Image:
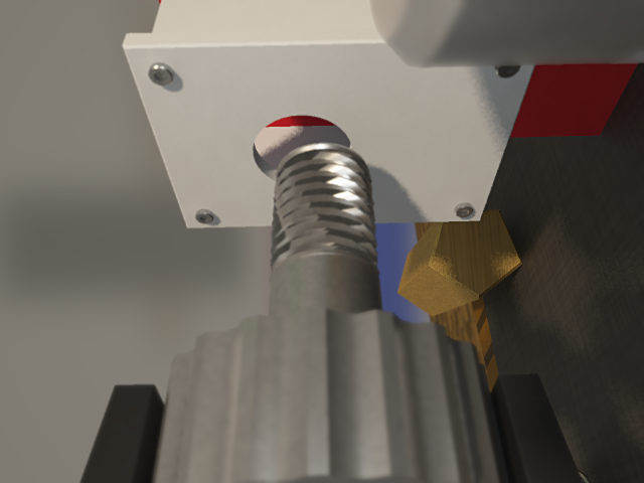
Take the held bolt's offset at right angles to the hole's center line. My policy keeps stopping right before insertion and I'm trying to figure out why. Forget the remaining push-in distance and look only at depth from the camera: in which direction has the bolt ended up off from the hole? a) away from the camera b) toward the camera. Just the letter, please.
b
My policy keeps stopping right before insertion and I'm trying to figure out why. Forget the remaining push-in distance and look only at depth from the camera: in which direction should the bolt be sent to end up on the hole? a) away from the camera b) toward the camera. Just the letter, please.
a
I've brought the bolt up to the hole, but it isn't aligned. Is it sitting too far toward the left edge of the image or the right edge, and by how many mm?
The right edge, 4 mm
